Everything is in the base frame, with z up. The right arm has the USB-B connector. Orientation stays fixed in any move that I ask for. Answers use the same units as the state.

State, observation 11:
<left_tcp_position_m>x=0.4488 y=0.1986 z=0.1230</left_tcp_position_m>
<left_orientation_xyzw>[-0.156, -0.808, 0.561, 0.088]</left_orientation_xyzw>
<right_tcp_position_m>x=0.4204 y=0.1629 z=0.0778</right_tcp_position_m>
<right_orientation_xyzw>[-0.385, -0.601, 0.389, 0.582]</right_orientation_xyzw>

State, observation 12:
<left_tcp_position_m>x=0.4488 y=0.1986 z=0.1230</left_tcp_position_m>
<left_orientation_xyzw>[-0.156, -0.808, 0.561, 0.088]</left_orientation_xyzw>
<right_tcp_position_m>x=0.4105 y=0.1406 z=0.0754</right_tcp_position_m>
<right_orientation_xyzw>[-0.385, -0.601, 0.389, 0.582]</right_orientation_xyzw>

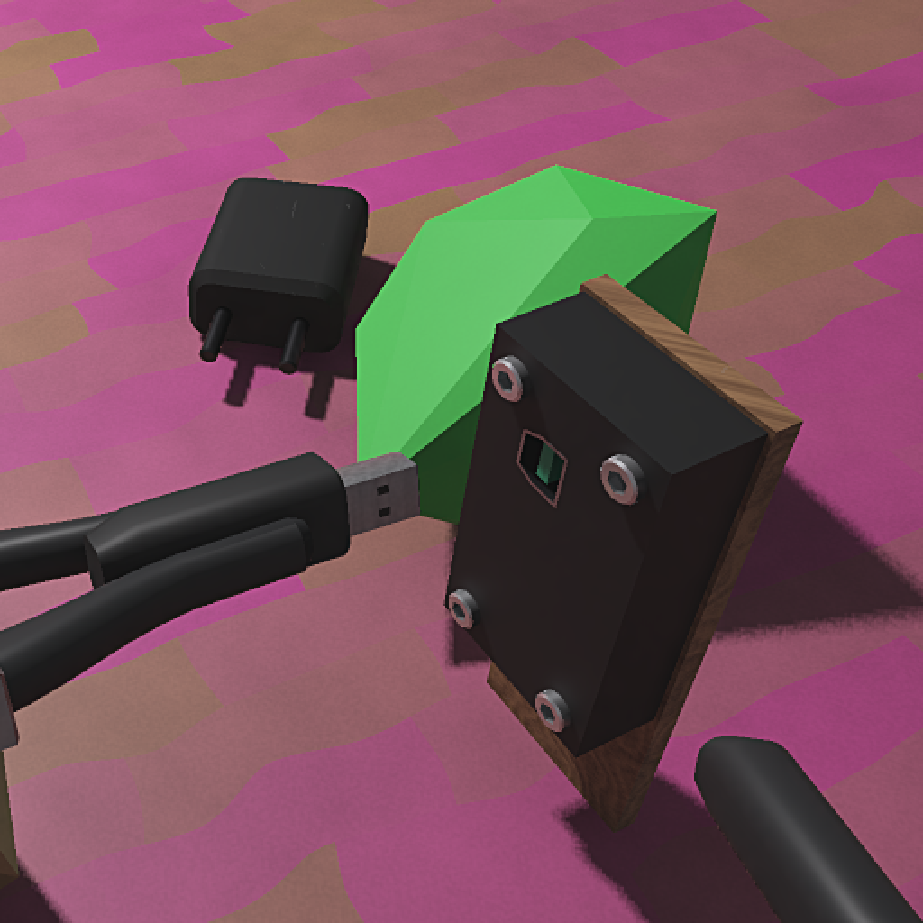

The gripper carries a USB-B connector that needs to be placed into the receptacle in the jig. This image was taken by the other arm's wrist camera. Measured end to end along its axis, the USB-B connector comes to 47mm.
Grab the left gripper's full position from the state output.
x=0.4488 y=0.1986 z=0.1230
